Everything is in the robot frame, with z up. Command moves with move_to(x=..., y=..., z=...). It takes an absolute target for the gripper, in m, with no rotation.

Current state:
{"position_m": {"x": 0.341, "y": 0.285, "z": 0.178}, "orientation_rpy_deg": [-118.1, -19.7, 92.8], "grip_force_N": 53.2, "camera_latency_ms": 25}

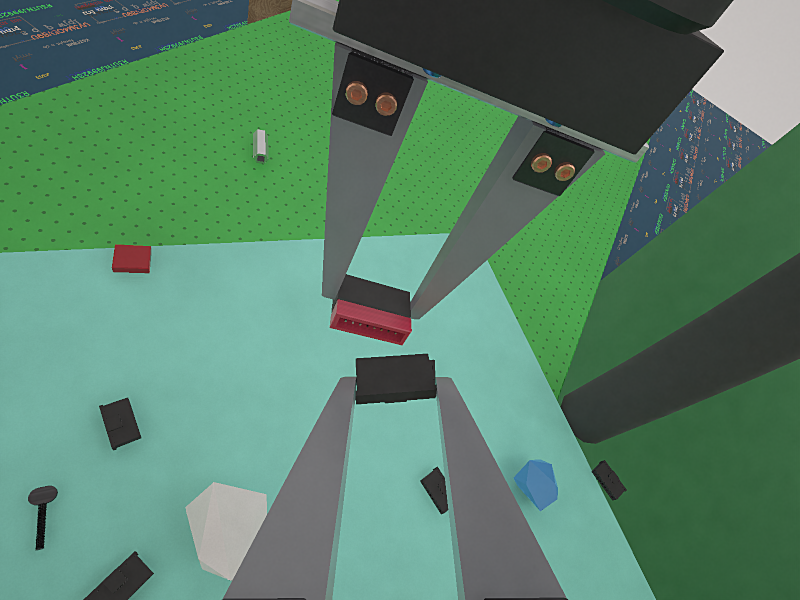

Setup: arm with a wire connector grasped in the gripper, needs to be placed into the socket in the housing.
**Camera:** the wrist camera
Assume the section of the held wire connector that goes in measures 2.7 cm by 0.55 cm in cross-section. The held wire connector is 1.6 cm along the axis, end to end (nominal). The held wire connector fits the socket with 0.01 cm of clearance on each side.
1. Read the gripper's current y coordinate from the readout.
0.285 m
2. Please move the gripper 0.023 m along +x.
move_to(x=0.364, y=0.285, z=0.178)
